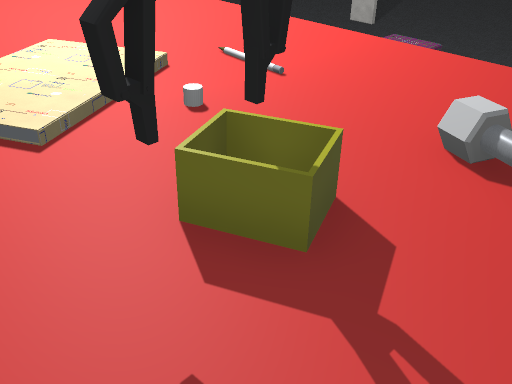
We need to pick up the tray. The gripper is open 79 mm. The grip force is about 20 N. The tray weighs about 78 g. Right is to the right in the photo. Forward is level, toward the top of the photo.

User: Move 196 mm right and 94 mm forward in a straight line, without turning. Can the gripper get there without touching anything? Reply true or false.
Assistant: true
